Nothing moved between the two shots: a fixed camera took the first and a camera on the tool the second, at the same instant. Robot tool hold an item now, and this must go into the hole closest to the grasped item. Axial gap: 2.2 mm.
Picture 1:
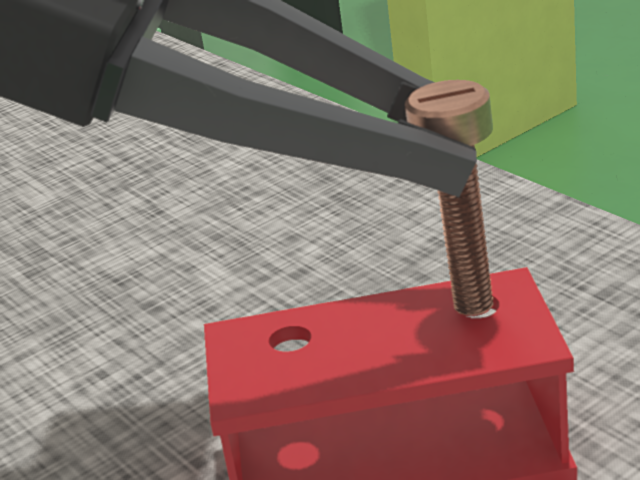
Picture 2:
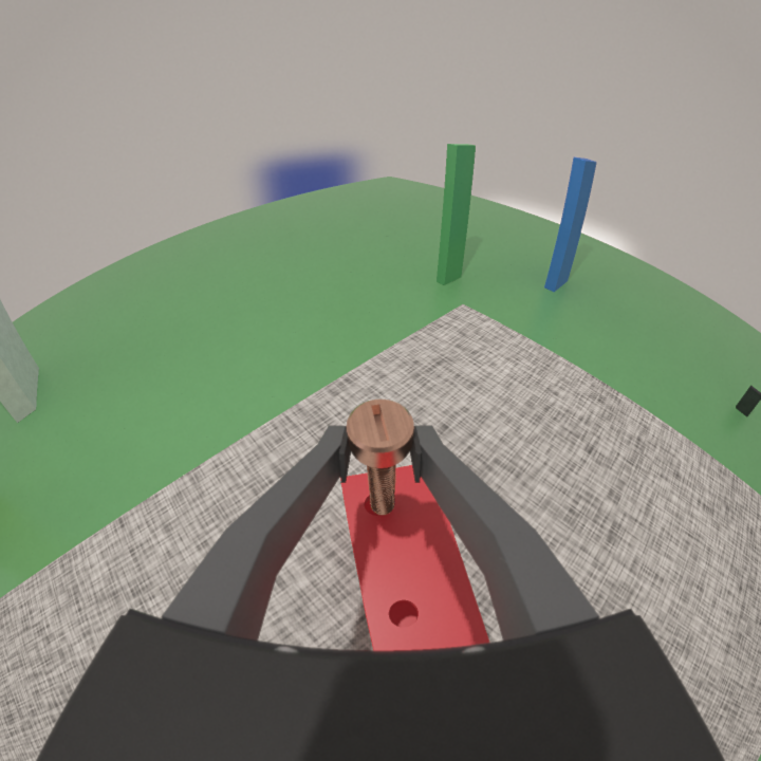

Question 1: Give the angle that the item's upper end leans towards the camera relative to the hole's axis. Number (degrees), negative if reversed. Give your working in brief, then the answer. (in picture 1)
Tip at x=473, y=306
50 mm back along its center line: x=459, y=195
If it were straight, that would be at x=465, y=195
The difference has a component of 1.3 px farther from the camera
At about 1.31 px/mm, that's 1.3 / 1.31 = 1.0 mm
Its upper end leans asin(1.0 / 50) = 1° that way, so its tip points closer to the camera
Answer: -1

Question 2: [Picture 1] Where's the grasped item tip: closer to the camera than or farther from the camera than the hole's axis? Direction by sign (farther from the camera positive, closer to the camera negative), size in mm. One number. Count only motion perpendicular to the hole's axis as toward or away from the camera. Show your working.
Picture 1: tip at x=473, y=306, hole at x=477, y=305
Picture 2: tip at x=382, y=504, hole at x=377, y=504
Let g be the gap along the axis, d the offset away from picture 1's camera, and s the offset to the right in picture 1
s ≈ -1.6 mm
In picture 1 it looks -0.3 mm out along the axis: 0.83 g + 0.56 d = -0.3
In picture 2 it looks 3.7 mm across the axis (right is positive): -1.0 d = 3.7
Solving: g = 2.1 mm, d = -3.7 mm
Answer: -3.7

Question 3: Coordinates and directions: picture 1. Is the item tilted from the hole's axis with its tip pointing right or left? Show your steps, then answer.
Tip at x=473, y=306
50 mm back along its center line: x=459, y=195
If it were straight, that would be at x=465, y=195
The difference has a component of 5.5 px left
At about 2.69 px/mm, that's 5.5 / 2.69 = 2.0 mm
Its upper end leans asin(2.0 / 50) = 2° that way, so its tip points right
Answer: Right
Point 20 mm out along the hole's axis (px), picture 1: x=474, y=262
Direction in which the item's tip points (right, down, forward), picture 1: [0.17, 0.86, 0.49]
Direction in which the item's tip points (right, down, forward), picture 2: [0.02, 0.69, 0.72]
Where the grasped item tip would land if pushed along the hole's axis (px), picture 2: x=382, y=506
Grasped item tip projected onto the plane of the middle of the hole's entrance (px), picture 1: x=474, y=310
